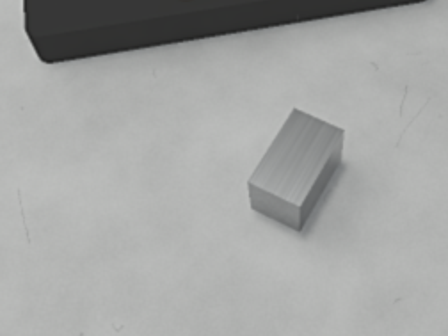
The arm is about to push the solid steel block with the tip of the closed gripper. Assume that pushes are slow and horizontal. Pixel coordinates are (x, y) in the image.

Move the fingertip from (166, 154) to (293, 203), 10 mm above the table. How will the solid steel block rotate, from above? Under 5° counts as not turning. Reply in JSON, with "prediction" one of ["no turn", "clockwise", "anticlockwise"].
{"prediction": "anticlockwise"}

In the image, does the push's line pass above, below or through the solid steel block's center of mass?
Below it

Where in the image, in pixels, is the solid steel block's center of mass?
(296, 169)
